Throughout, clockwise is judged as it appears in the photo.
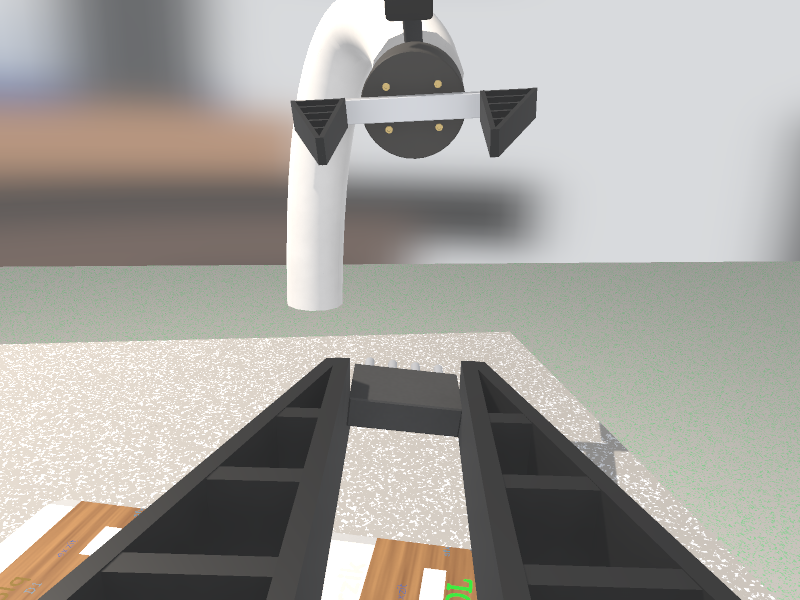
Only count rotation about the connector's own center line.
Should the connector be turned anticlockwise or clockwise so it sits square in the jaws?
anticlockwise
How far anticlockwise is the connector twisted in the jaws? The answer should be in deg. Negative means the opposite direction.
-6
